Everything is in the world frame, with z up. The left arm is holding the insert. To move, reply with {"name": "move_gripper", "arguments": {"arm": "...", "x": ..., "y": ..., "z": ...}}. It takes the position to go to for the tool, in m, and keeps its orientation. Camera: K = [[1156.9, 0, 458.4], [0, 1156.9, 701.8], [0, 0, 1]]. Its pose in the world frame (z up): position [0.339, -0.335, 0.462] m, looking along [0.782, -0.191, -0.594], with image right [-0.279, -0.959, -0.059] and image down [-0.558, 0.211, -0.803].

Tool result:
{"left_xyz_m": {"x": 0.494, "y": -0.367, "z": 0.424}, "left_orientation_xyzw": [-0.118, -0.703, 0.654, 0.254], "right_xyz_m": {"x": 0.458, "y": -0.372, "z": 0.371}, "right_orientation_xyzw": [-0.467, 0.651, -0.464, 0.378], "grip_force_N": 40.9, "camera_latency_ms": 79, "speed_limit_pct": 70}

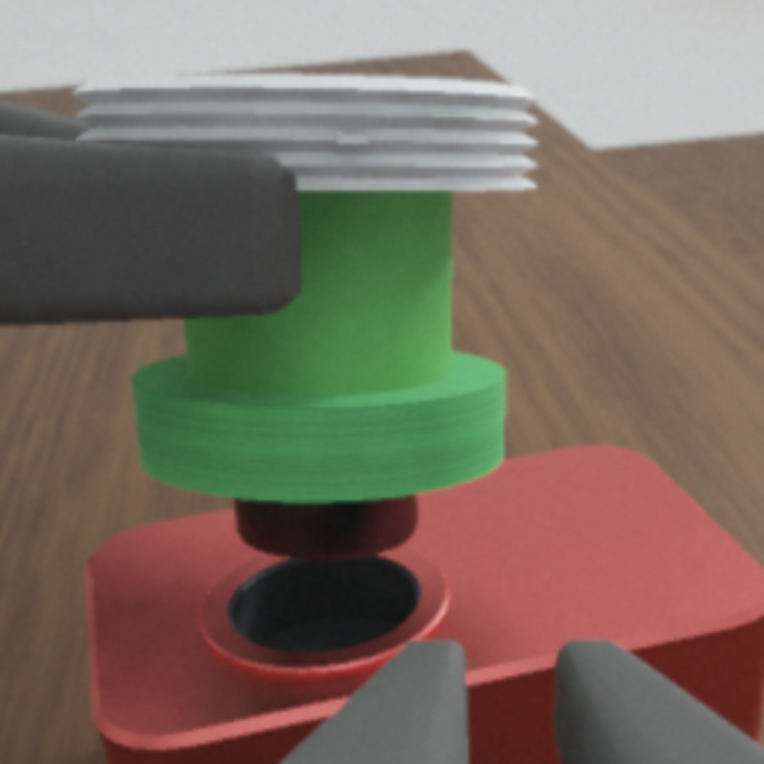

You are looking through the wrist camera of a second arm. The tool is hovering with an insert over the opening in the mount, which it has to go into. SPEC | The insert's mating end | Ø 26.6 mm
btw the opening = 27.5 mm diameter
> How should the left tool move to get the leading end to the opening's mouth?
{"name": "move_gripper", "arguments": {"arm": "left", "x": 0.491, "y": -0.365, "z": 0.415}}
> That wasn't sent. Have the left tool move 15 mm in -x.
{"name": "move_gripper", "arguments": {"arm": "left", "x": 0.479, "y": -0.367, "z": 0.424}}
